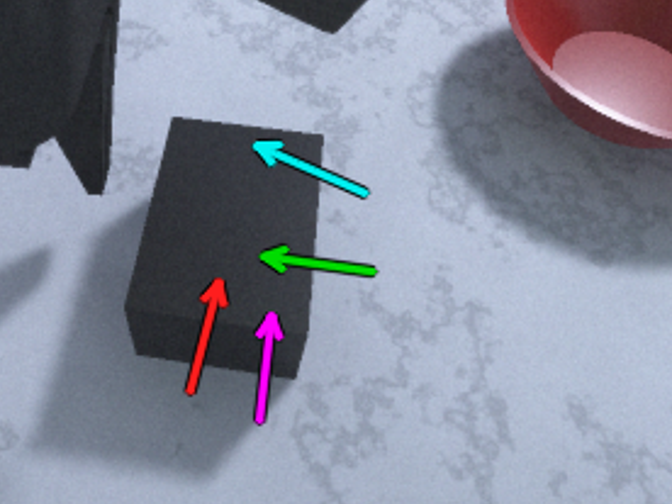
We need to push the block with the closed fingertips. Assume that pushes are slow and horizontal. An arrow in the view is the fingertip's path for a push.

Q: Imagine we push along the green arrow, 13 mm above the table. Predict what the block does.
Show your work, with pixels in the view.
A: The push goes from [372, 271] to [264, 256].
In the view, it goes mostly left.
The center of mass is at [231, 243]. Projected to the push's height, it's at [231, 251].
The push's line passes through the center of mass.
Pushing left, through the center of mass, slides it with almost no turn.
Answer: It slides along with almost no turn.
